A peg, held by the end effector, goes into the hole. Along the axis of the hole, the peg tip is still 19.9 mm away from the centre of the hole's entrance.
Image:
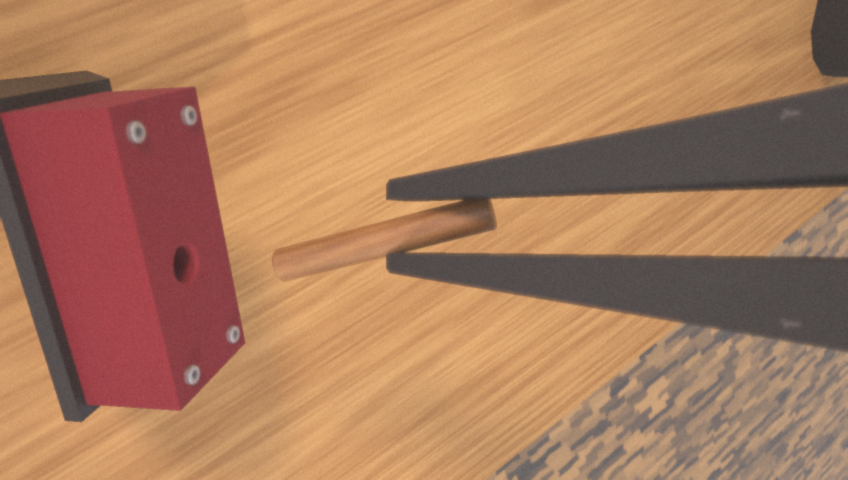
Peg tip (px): (279, 265)
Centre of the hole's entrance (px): (186, 263)
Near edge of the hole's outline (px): (175, 263)
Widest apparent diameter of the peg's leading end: 34 px
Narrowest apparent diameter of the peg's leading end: 15 px
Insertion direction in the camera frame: [-0.97, 0.00, 0.23]
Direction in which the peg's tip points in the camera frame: [-0.95, 0.24, 0.22]
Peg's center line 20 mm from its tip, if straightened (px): (369, 266)
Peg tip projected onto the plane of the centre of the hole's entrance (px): (195, 264)
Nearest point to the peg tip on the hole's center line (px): (272, 264)
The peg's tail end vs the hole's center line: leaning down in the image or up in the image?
Up
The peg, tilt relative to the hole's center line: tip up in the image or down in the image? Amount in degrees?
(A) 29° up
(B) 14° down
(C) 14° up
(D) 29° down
B
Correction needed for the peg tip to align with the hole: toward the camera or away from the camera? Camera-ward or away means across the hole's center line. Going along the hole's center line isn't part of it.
Toward
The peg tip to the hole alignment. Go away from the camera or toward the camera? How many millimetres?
3 mm toward
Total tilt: 14°
